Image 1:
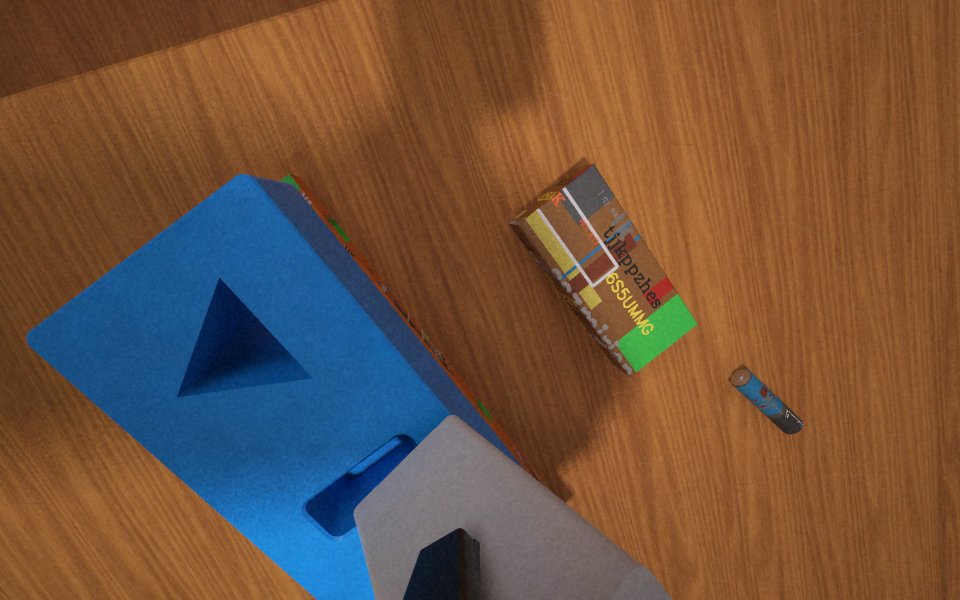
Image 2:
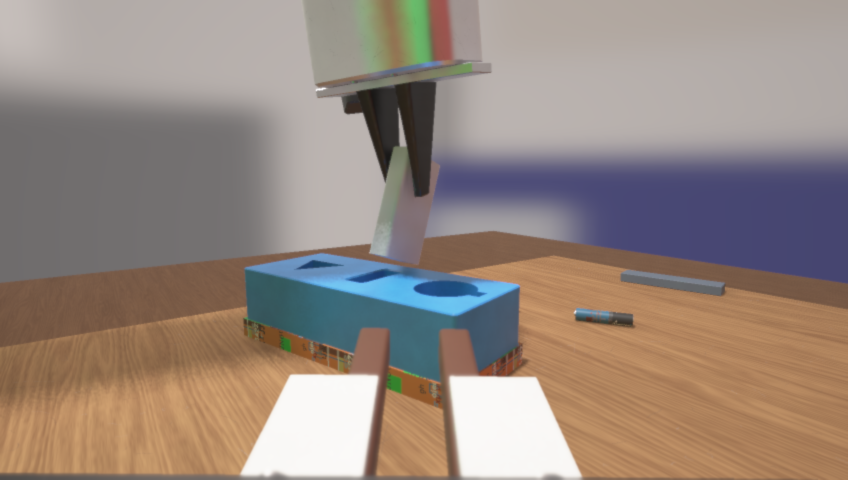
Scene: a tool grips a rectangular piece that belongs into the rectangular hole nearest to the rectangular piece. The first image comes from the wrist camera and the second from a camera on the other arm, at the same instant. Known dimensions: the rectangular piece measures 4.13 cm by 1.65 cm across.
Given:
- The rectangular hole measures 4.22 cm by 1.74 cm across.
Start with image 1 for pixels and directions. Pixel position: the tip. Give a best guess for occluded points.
(420, 477)

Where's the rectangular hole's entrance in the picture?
(369, 488)

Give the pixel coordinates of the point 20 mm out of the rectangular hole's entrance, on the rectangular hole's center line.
(361, 534)

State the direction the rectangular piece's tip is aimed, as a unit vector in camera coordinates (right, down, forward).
[-0.40, -0.04, 0.91]

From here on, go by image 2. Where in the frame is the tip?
(394, 259)

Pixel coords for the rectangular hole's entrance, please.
(374, 275)

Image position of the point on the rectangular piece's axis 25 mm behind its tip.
(402, 225)

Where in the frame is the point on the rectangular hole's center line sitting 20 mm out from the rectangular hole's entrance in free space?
(374, 246)

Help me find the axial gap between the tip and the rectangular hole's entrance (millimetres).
8.7

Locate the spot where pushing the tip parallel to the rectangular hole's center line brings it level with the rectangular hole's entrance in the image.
(394, 271)

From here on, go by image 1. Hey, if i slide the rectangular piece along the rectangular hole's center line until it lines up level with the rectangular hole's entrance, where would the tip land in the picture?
(420, 460)

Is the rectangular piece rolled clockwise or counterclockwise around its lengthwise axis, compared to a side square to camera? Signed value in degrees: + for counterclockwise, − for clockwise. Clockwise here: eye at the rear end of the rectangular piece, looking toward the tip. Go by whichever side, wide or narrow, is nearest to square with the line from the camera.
9

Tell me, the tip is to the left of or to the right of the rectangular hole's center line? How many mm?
15.5 mm right

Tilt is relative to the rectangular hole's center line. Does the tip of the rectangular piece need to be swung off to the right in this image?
Yes.

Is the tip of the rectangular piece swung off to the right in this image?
No.

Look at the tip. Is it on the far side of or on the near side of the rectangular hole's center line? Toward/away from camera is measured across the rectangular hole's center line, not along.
near side

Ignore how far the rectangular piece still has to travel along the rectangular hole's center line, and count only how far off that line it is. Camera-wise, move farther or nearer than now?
Farther

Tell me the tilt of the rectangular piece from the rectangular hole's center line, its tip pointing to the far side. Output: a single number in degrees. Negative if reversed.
11
